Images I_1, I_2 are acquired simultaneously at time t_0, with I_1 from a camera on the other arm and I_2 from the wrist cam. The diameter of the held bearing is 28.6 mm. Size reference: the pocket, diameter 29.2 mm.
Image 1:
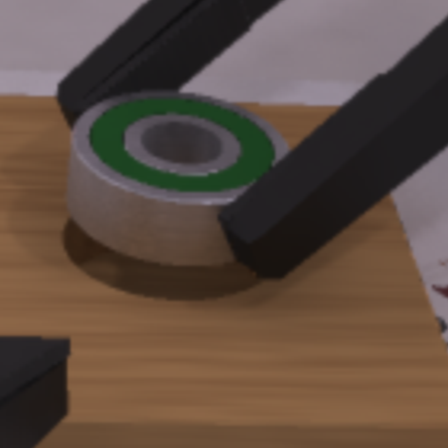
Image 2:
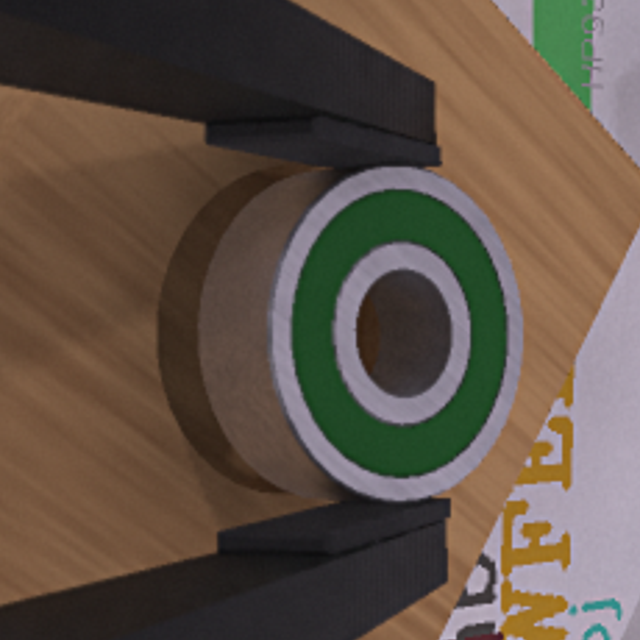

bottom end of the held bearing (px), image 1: (174, 204)
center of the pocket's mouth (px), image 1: (172, 241)
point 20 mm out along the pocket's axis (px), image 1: (183, 106)
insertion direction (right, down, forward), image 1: [-0.07, 0.91, 0.40]
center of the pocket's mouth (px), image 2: (293, 330)
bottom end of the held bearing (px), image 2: (333, 335)
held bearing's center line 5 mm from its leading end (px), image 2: (370, 334)
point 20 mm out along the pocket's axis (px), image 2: (447, 340)
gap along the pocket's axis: 0.0055 m
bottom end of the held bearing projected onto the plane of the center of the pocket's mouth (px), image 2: (293, 332)
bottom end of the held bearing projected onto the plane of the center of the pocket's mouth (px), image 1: (171, 240)
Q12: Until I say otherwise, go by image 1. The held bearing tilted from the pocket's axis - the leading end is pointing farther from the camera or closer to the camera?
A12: farther
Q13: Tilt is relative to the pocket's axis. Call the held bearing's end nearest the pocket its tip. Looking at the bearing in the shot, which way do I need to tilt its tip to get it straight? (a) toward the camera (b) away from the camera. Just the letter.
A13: a
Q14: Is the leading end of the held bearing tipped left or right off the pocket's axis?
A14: left
